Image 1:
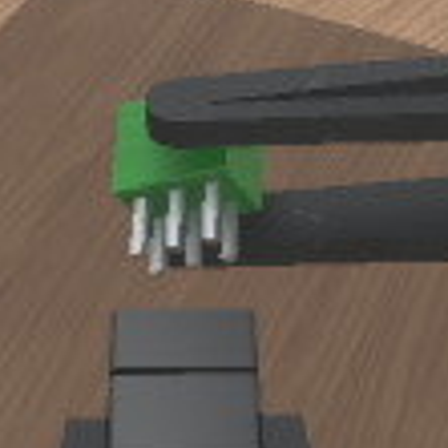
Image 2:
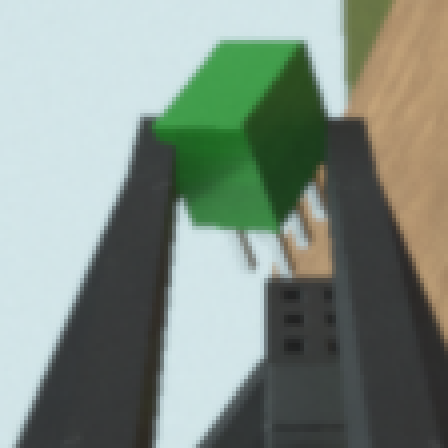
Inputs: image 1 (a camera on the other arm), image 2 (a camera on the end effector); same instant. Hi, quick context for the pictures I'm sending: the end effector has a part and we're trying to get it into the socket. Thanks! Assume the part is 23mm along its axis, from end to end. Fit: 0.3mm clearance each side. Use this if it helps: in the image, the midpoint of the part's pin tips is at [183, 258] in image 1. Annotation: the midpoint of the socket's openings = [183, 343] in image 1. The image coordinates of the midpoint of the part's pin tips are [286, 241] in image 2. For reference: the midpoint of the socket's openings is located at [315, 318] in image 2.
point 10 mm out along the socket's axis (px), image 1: [182, 286]
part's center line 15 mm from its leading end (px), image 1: [189, 159]
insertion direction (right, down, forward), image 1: [0.03, 0.77, -0.64]
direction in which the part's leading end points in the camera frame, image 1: [-0.04, 0.92, -0.39]
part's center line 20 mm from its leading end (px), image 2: [236, 100]
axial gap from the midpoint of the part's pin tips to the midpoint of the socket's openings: 11.3 mm
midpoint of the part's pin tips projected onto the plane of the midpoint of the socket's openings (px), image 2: [285, 319]
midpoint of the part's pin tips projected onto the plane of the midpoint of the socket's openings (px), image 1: [184, 323]
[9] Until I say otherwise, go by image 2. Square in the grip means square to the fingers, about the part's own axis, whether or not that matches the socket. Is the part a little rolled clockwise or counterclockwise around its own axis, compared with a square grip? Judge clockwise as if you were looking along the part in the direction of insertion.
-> clockwise
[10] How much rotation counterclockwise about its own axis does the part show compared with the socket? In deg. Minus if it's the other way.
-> -26
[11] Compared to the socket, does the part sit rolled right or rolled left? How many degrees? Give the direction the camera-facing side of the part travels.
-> left, 26 deg
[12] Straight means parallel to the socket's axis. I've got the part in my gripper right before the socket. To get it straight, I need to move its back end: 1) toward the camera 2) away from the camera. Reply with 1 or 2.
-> 2
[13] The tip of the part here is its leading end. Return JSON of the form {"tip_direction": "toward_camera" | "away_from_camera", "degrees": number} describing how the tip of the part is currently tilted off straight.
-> {"tip_direction": "away_from_camera", "degrees": 4}
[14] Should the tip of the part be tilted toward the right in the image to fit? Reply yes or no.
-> no
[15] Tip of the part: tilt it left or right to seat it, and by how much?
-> Left by 16°
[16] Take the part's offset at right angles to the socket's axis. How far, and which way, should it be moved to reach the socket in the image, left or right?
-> 3.7 mm right
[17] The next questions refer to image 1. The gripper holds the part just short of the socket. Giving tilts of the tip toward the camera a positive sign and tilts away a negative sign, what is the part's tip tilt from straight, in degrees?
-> -17°
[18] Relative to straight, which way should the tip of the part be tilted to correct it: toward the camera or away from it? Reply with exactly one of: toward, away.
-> toward
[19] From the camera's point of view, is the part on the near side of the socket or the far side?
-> The near side.
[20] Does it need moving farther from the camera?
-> Yes.
